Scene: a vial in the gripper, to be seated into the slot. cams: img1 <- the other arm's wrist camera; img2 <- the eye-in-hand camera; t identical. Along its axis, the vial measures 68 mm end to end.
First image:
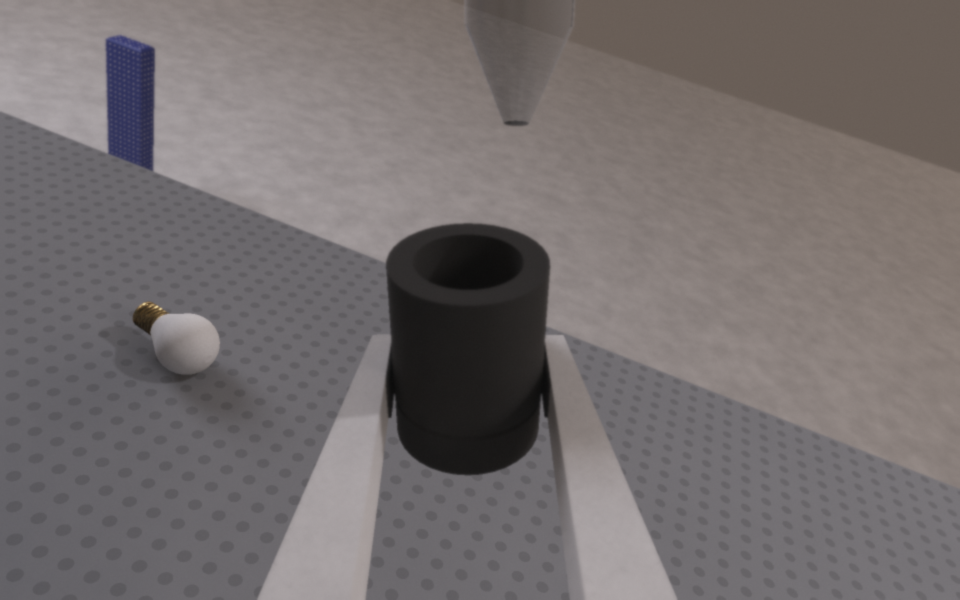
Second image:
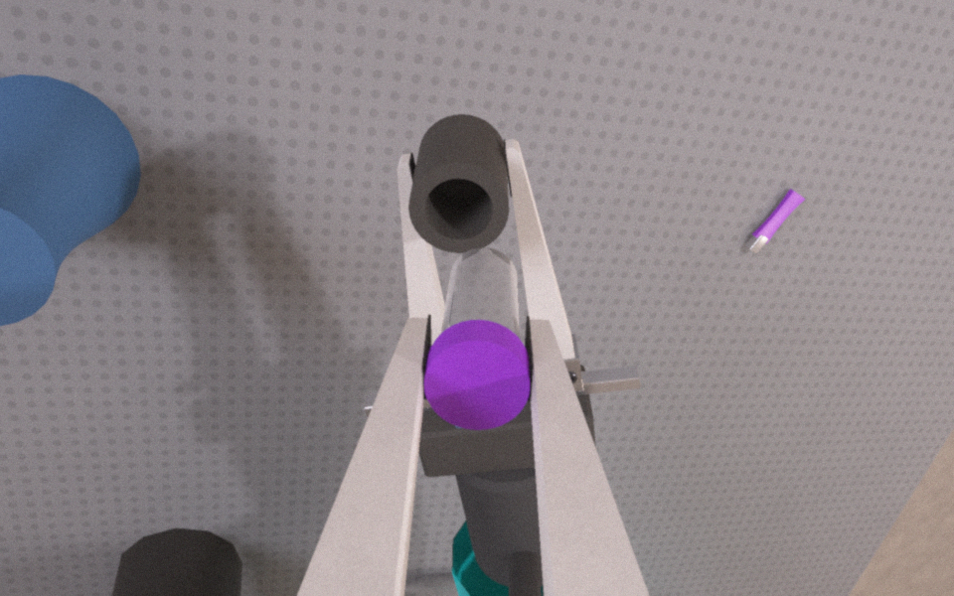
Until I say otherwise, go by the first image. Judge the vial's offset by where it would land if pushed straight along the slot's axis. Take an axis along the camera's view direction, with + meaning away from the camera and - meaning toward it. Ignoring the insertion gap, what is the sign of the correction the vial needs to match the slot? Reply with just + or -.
+
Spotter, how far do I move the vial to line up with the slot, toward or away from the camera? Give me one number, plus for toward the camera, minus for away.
-1 mm
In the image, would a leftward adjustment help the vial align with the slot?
Yes
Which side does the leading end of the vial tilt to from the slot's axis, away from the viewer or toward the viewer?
Toward
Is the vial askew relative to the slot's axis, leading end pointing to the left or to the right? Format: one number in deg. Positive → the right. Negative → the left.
0
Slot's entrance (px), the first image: (468, 260)
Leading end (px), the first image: (516, 123)
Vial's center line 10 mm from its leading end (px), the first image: (518, 62)
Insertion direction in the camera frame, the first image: [-0.01, 0.84, 0.54]
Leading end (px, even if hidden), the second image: (485, 255)
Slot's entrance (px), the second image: (458, 209)
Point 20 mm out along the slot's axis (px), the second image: (456, 241)
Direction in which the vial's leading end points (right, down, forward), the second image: [0.03, -0.44, 0.90]
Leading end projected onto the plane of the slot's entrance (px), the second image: (485, 209)
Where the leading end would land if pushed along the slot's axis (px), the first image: (511, 263)
